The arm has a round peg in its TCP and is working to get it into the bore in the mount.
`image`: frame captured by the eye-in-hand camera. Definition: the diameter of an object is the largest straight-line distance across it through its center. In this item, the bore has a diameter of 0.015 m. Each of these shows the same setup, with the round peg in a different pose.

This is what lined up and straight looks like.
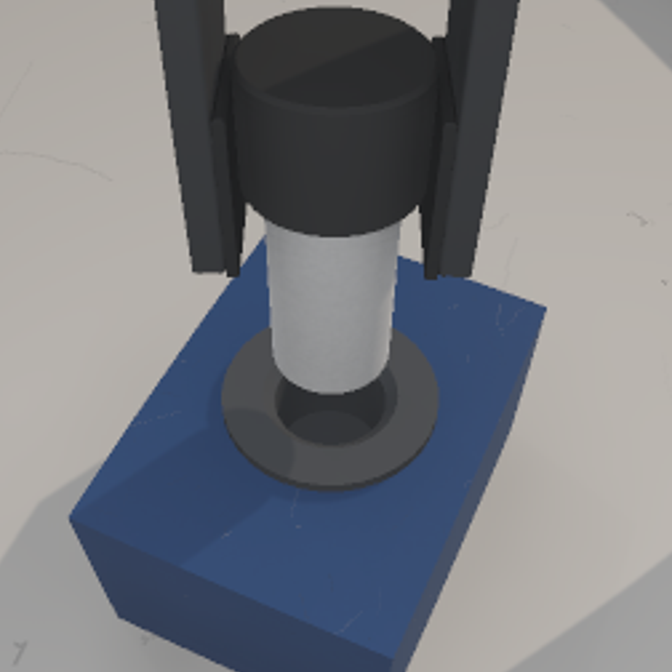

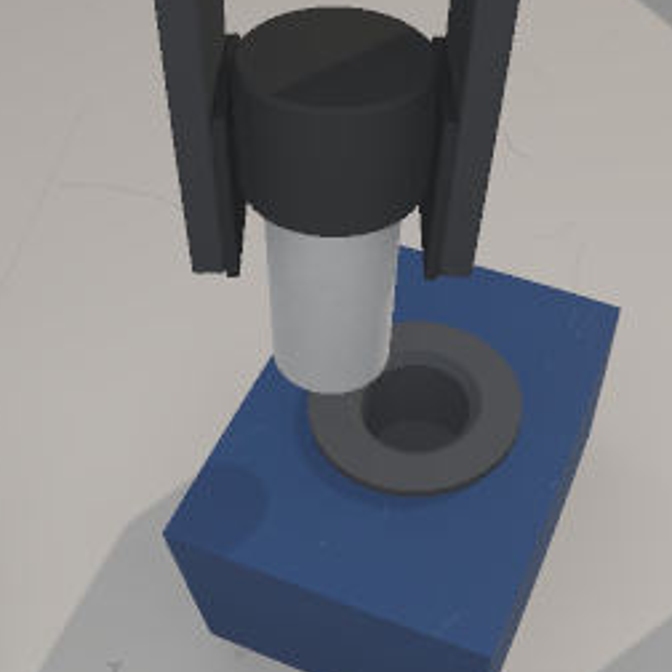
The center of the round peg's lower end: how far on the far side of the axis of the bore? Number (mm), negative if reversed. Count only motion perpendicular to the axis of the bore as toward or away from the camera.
0

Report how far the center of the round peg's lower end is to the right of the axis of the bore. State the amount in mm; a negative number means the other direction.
-10

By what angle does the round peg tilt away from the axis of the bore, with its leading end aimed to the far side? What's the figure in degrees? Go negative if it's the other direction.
2

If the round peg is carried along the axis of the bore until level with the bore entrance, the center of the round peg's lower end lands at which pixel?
[337, 405]

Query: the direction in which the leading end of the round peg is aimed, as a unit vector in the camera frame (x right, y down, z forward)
[-0.02, 0.47, 0.88]

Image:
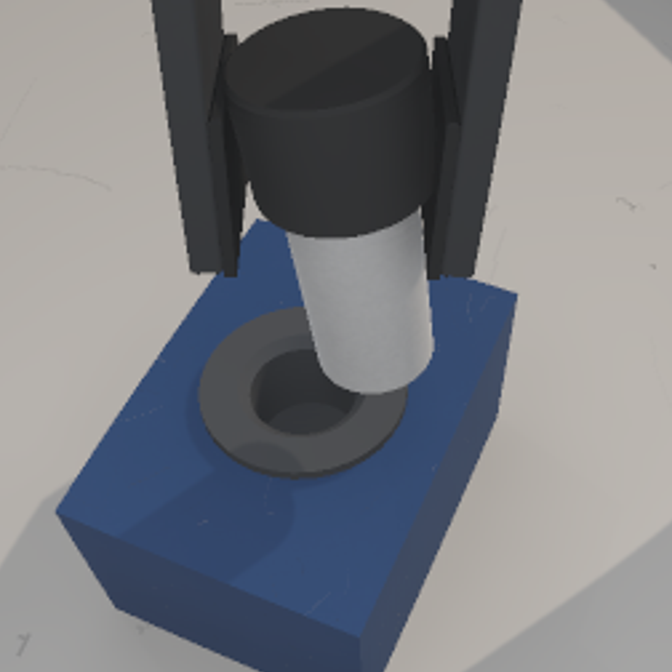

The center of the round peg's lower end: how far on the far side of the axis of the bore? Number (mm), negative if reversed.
-4

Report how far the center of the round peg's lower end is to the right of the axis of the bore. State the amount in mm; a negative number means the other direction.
10

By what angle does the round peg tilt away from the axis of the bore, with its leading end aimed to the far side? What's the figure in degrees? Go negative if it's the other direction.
0

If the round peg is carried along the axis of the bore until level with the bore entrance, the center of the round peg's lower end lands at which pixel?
[376, 404]

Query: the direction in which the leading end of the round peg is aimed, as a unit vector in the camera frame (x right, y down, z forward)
[0.14, 0.47, 0.87]

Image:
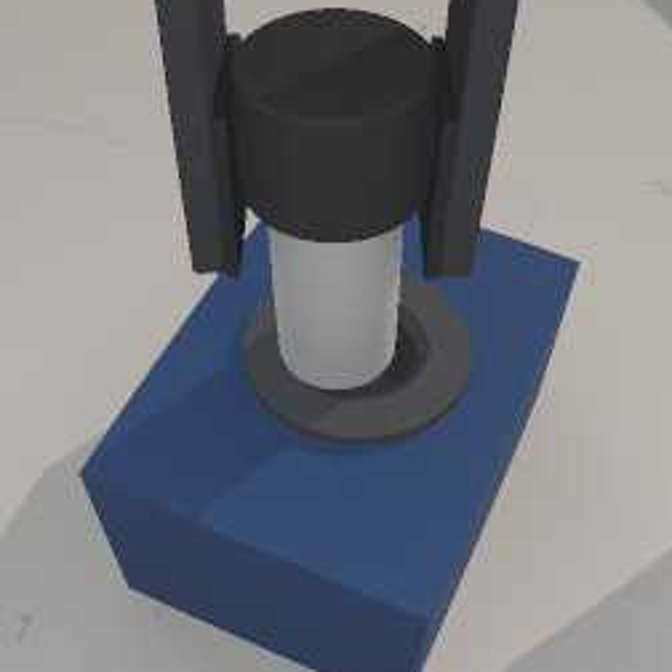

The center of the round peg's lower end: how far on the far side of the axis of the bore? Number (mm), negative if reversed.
0

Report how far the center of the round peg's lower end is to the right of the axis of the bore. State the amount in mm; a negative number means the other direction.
-3

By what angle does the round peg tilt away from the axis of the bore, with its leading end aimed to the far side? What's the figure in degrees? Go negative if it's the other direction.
3

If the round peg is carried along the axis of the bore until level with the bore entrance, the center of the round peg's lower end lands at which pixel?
[337, 345]

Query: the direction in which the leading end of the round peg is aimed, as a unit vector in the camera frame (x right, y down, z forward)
[0.00, 0.44, 0.90]

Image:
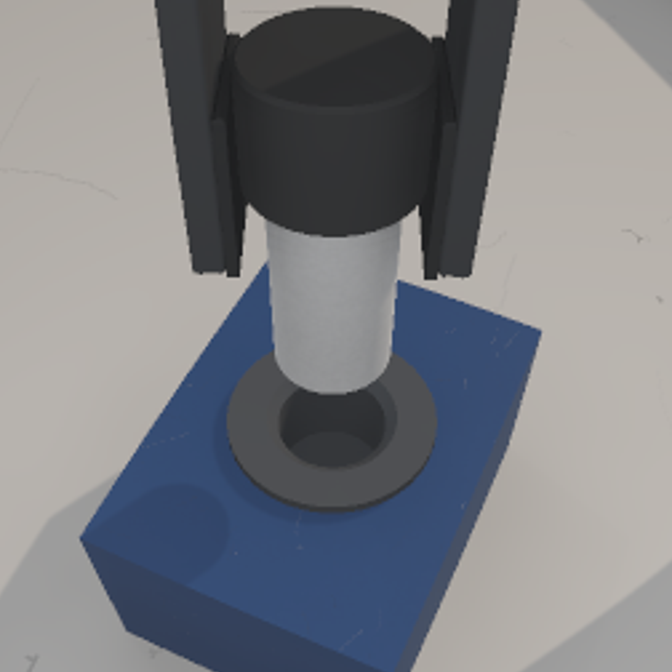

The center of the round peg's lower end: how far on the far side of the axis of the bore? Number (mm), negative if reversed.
0

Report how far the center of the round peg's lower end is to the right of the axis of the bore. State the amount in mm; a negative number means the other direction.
0

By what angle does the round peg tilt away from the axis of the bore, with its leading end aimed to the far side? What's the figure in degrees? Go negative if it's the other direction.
0

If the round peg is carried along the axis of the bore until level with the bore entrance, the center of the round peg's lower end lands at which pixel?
[331, 415]

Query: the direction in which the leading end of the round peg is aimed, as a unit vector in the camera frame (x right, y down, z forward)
[-0.01, 0.48, 0.88]

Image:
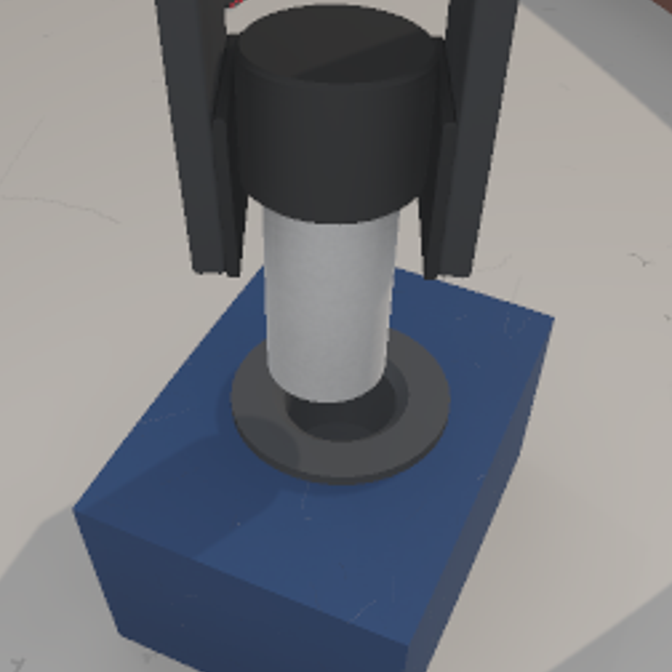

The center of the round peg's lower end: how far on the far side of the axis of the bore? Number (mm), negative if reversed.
-3

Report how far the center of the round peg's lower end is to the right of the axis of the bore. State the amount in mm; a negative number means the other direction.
-2

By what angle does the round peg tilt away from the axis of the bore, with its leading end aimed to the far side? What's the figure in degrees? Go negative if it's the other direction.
1

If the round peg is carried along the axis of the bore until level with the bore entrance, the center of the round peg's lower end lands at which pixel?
[326, 405]

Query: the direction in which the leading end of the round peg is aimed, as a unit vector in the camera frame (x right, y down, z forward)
[-0.03, 0.56, 0.83]

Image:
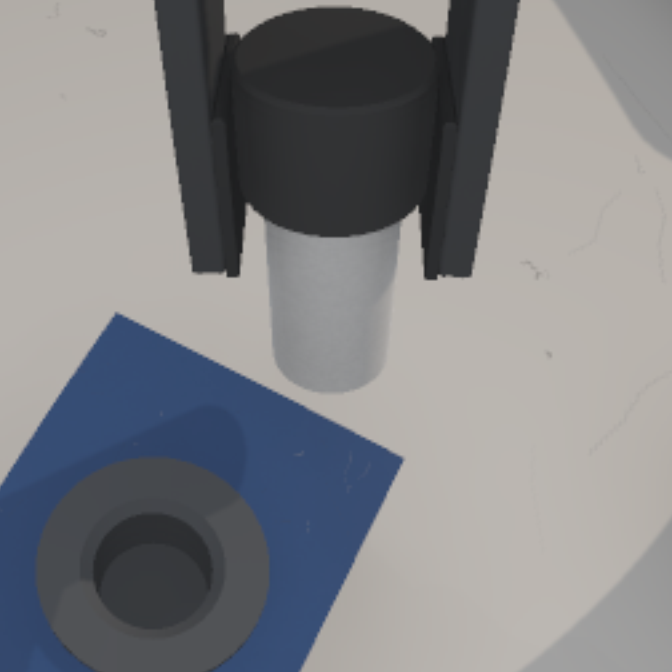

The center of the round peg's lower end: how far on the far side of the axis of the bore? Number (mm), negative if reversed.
30

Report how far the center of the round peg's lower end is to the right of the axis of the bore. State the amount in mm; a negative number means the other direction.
16

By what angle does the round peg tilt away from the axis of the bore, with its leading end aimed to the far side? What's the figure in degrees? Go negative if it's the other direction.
-9

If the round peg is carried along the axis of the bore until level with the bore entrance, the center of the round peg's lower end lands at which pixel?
[317, 384]

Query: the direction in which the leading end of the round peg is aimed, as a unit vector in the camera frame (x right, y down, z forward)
[-0.02, 0.47, 0.88]

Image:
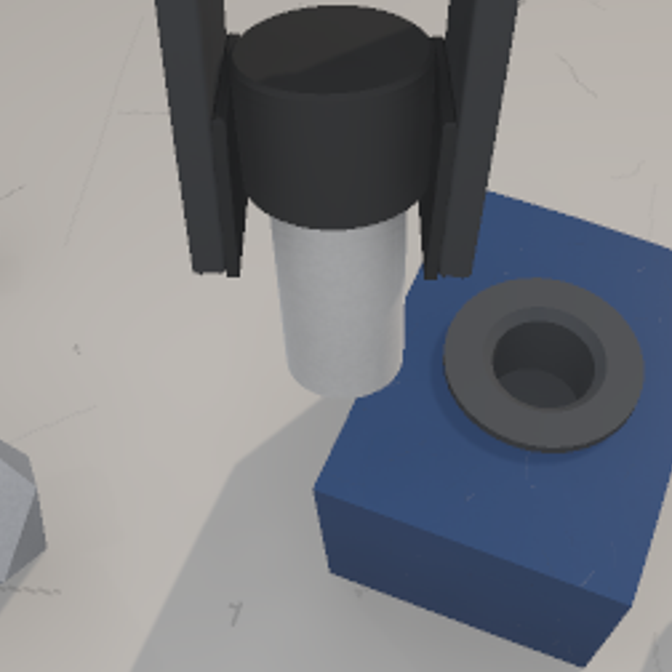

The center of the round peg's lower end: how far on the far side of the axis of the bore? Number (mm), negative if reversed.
-11

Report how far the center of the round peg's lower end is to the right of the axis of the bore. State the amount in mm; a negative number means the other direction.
-26

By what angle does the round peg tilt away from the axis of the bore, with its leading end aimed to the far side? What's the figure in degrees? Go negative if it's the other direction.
-9

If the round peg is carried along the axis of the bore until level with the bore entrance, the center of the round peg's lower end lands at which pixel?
[350, 409]

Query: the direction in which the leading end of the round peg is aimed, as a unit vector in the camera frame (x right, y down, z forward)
[0.03, 0.52, 0.85]
